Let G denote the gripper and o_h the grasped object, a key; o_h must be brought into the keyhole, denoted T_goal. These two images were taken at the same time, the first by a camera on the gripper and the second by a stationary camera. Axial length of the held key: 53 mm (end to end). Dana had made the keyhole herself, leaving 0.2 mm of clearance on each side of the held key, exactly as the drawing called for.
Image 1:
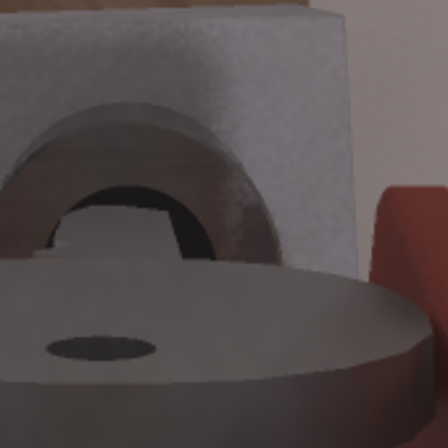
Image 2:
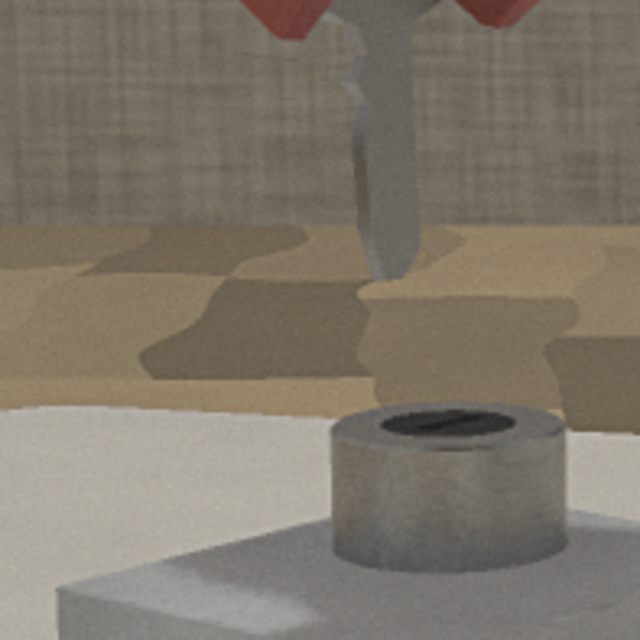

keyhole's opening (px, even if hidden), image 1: (129, 277)
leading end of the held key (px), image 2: (388, 279)
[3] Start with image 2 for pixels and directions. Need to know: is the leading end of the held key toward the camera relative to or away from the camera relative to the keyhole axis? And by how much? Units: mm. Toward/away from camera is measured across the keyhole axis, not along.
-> 3.8 mm away
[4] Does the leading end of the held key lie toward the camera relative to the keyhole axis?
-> no
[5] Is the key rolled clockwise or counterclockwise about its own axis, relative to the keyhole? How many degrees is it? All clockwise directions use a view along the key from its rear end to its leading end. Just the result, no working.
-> 2 deg clockwise
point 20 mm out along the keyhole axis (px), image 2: (445, 235)
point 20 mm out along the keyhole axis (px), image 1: (132, 345)
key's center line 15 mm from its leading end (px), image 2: (380, 137)
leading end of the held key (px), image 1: (107, 220)
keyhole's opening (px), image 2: (448, 423)
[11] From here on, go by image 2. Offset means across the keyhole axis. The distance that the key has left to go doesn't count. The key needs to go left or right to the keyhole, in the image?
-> Right
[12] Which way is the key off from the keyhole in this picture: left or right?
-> left
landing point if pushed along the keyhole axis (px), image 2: (391, 417)
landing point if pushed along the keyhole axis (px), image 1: (108, 187)
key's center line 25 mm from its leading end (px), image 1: (105, 283)
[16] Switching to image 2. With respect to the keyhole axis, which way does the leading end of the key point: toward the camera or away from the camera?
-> toward
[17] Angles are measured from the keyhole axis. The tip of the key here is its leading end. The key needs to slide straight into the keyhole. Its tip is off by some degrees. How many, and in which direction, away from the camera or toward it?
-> 2 degrees, toward the camera.
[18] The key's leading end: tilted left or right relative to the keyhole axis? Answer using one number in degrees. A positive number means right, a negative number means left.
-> 2
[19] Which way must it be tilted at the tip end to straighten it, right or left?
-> left
